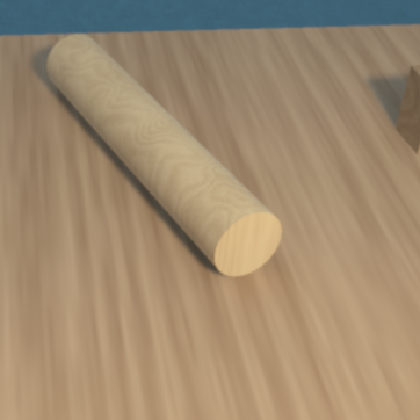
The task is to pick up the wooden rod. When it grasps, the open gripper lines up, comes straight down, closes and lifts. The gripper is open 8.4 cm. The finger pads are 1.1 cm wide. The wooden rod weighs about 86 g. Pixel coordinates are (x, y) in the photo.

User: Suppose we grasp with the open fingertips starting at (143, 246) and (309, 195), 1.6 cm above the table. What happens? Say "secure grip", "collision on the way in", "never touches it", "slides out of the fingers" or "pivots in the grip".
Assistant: secure grip
